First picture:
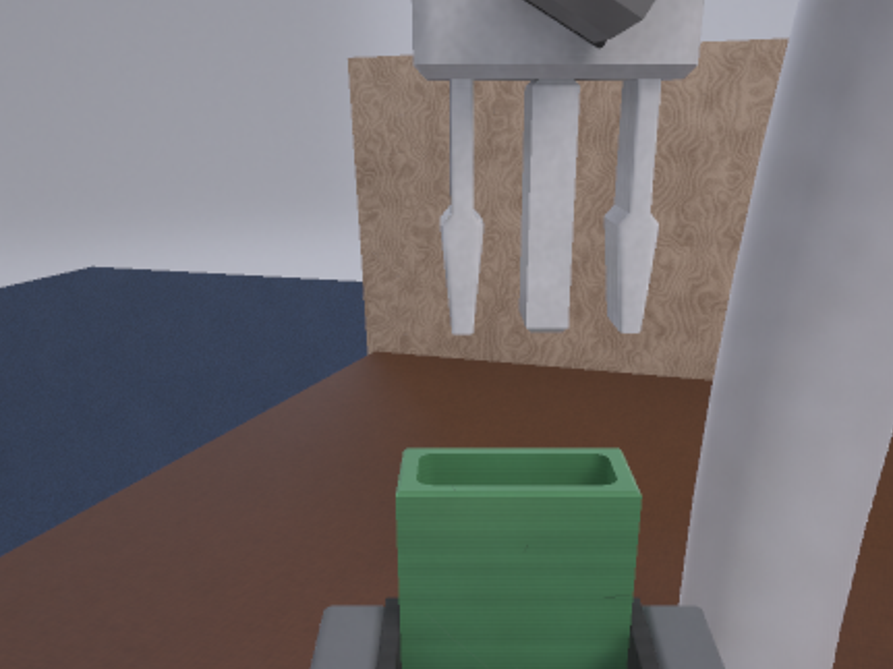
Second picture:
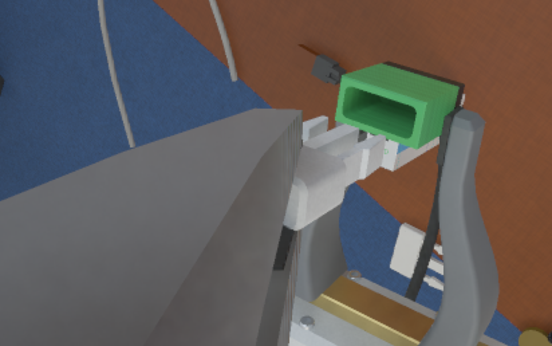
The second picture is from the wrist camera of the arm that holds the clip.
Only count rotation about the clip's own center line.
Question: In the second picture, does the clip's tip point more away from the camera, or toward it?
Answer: away
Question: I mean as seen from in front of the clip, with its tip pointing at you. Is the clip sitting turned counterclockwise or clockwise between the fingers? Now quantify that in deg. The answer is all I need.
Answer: counterclockwise, 7.0°
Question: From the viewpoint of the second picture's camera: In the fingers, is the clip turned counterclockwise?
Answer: no
